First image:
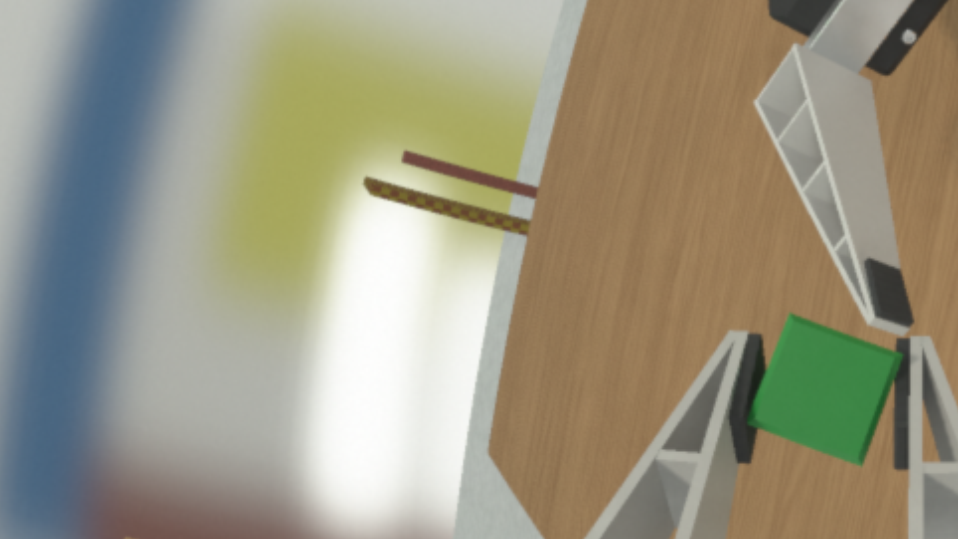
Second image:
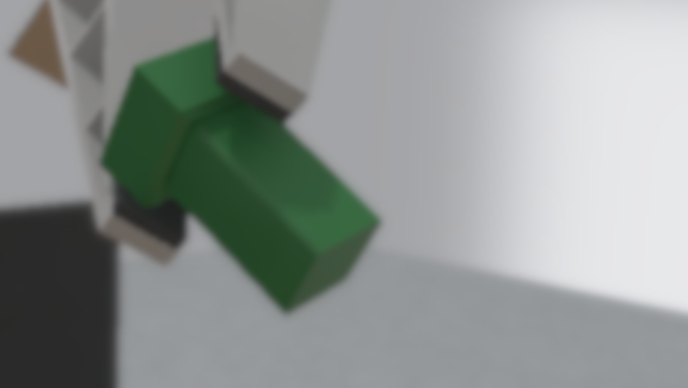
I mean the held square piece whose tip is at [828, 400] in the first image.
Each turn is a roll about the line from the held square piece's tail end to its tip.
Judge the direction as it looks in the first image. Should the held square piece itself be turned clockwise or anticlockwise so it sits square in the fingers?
Anticlockwise

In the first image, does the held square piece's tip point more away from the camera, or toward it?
Away

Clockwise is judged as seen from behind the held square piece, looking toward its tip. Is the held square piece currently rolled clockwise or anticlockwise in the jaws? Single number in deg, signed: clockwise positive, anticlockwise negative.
19

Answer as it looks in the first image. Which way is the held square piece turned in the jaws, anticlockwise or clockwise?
Clockwise
